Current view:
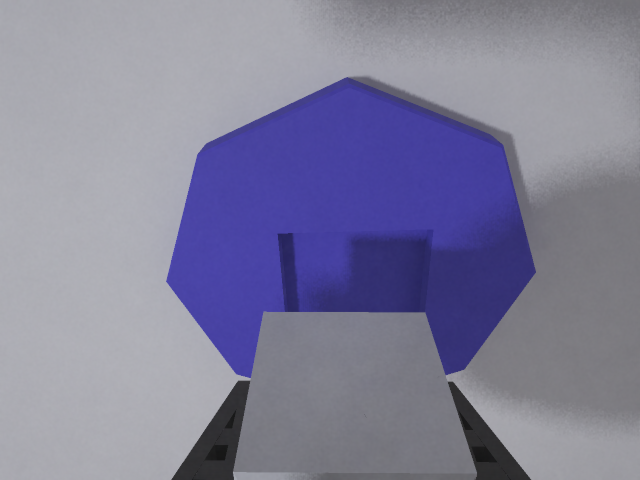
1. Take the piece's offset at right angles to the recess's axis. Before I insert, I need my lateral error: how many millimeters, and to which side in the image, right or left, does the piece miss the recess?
5 mm, left
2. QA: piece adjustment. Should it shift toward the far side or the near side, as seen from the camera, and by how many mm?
Far side, 1 mm
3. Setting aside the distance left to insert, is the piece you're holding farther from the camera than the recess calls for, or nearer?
Nearer
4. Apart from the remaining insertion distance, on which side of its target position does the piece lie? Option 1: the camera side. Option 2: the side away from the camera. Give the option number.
1
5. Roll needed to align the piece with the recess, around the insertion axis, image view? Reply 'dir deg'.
ccw 2
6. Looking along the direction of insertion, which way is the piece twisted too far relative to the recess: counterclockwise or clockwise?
clockwise
